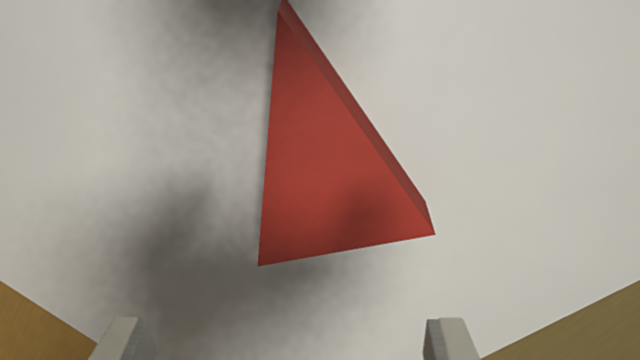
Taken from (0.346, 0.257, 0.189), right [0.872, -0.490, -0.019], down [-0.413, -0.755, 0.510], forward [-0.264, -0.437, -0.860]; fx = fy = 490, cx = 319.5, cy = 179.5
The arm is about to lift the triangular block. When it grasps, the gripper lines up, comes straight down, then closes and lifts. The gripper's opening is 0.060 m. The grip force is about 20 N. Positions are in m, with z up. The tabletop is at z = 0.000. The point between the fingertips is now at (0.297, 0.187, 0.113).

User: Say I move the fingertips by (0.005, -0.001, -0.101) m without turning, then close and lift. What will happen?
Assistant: It's held firmly, and lifts cleanly.

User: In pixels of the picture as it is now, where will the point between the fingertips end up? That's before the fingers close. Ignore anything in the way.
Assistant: (319, 134)

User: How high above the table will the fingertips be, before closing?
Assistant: 0.013 m

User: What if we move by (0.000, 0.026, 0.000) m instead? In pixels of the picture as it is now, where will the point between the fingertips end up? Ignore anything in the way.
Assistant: (220, 254)
